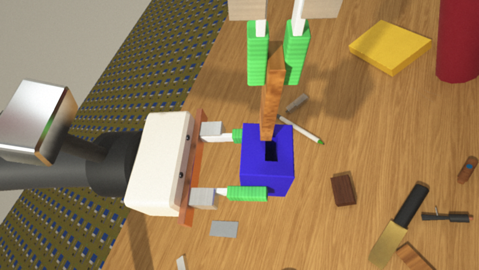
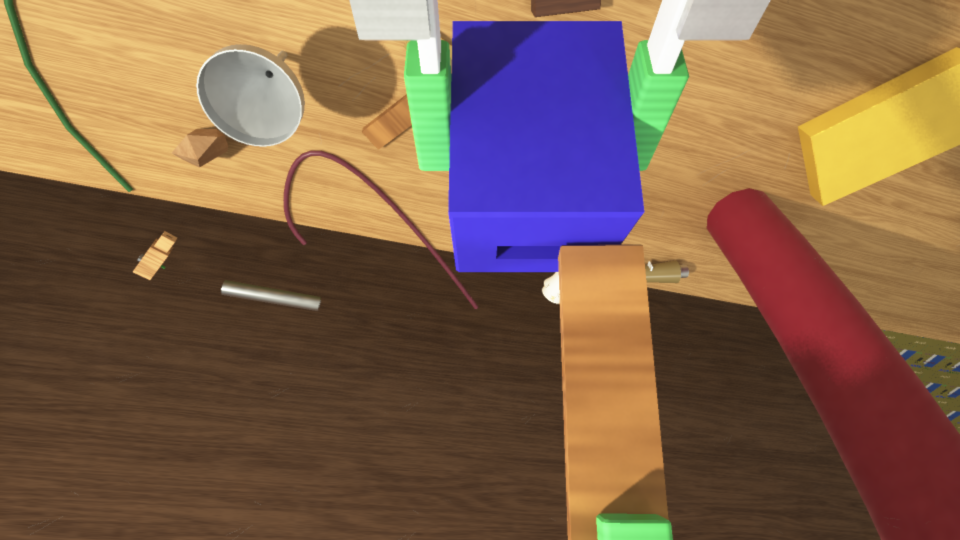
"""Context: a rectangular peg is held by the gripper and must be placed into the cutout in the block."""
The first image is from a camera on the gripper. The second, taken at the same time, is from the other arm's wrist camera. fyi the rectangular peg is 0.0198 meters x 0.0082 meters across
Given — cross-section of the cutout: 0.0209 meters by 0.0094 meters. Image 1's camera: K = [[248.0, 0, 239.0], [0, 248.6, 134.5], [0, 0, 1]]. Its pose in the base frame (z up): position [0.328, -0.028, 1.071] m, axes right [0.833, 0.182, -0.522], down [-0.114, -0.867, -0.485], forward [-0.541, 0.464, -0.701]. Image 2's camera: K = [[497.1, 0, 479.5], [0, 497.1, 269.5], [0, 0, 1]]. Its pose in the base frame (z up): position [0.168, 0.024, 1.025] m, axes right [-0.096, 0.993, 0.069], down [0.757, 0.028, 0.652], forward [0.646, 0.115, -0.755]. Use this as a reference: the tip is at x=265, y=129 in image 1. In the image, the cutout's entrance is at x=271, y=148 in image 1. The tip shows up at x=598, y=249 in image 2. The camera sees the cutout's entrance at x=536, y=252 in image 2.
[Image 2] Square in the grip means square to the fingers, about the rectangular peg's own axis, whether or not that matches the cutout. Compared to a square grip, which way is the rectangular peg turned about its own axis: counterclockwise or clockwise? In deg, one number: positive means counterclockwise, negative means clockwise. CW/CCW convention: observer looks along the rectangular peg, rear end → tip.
1

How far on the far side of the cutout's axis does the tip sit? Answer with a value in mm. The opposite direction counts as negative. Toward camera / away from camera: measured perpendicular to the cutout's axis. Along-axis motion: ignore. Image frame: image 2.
-2

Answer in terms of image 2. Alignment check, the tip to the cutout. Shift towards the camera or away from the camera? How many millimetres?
Away, 2 mm

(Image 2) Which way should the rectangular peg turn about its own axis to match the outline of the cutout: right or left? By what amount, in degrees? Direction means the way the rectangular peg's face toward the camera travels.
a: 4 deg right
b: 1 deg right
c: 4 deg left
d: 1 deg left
a

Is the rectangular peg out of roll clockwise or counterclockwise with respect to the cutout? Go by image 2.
Counterclockwise

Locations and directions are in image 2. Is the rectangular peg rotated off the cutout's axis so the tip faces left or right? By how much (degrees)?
Right, 1 deg
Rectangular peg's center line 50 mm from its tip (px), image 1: x=270, y=89
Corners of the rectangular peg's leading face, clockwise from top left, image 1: x=259, y=118, x=269, y=118, x=270, y=140, x=260, y=140
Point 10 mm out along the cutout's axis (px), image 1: x=272, y=142
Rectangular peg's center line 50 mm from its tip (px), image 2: x=612, y=462
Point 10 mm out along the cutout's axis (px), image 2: x=537, y=289
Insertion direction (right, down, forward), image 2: [0.00, -0.94, 0.33]
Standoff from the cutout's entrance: 1 mm
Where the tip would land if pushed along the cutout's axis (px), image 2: x=598, y=245
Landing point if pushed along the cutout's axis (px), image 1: x=264, y=130

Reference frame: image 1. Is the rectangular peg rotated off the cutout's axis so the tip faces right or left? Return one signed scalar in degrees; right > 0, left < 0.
-1

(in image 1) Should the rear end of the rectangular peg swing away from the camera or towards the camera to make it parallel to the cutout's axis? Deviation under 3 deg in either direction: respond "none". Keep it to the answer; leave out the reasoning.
none
